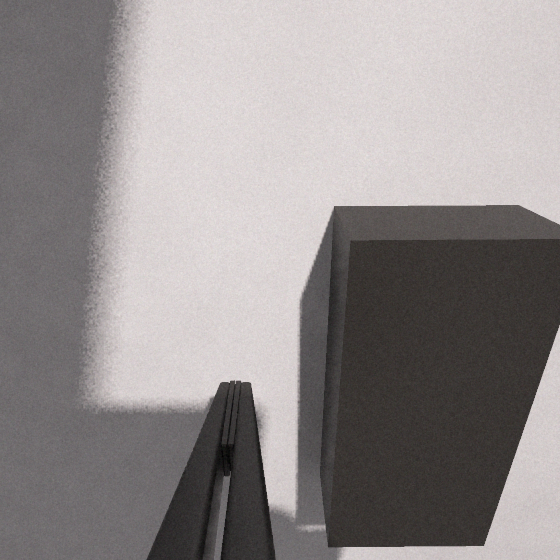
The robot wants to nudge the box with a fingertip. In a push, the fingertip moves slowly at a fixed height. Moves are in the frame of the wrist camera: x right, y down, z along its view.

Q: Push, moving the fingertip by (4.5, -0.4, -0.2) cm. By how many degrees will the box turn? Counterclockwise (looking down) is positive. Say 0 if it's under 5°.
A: -14
